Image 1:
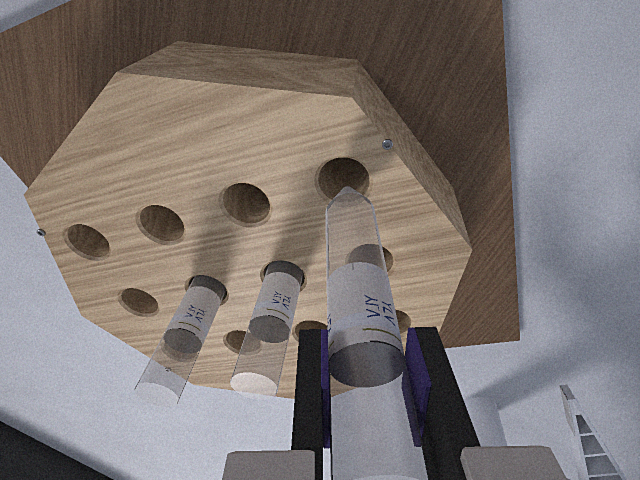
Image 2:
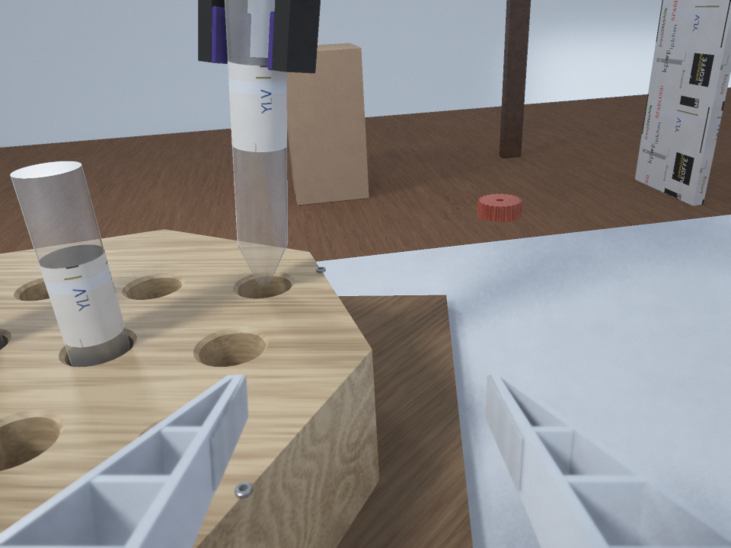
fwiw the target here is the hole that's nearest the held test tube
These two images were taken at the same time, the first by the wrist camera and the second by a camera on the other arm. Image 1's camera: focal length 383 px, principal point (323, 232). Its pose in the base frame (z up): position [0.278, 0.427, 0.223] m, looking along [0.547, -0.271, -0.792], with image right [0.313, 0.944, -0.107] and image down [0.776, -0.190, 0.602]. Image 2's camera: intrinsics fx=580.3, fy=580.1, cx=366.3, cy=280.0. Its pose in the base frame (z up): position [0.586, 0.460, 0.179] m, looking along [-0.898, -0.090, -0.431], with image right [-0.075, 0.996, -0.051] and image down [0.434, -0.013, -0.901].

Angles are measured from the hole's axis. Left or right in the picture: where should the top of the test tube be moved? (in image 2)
Left

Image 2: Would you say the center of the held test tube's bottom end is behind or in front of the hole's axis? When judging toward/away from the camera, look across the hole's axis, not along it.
in front

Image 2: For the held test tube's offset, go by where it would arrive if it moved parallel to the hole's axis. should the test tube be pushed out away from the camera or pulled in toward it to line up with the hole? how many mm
pushed out away from the camera, 3.7 mm

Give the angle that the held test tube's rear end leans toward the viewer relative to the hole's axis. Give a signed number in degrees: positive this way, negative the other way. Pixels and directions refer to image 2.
3.7

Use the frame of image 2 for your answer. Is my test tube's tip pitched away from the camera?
Yes.

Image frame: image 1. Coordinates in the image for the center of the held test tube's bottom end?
(347, 191)

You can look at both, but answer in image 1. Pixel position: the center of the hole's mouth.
(343, 182)

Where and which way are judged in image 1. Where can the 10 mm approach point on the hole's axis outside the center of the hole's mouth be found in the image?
(341, 194)

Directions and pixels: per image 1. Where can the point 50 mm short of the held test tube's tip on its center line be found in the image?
(355, 264)

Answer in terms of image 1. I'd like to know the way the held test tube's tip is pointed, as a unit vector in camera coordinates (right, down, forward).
[-0.01, -0.60, 0.80]

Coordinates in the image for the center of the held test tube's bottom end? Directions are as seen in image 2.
(263, 283)

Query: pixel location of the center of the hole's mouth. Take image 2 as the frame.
(264, 284)

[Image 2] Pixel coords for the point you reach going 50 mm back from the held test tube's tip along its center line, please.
(260, 171)

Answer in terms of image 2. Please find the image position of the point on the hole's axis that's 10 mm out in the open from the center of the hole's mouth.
(261, 263)

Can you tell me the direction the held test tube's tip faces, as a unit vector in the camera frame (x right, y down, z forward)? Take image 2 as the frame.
[-0.06, 0.88, 0.47]

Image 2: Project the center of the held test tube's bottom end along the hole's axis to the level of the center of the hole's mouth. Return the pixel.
(264, 287)

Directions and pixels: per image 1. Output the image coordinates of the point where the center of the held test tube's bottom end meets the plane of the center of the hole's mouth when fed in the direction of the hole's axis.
(347, 188)

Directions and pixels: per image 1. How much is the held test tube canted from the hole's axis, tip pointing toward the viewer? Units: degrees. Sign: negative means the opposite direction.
-0.6

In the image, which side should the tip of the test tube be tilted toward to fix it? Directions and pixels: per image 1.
Right

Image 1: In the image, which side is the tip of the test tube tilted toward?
Left
